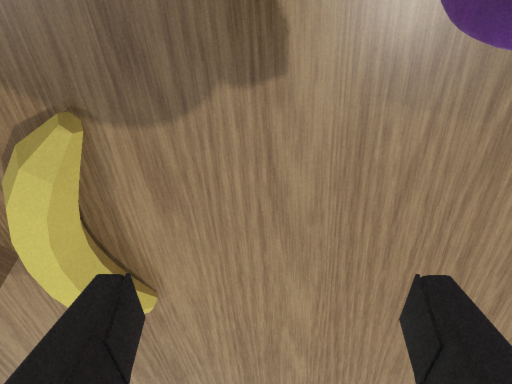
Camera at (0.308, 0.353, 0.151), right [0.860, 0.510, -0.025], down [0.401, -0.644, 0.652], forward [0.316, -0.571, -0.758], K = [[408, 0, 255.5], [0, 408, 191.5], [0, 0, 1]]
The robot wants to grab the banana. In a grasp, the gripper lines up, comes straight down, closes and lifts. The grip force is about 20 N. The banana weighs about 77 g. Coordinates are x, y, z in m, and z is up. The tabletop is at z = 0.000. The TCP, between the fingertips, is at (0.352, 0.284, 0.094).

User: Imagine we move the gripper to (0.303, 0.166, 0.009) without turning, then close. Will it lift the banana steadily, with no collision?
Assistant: Yes
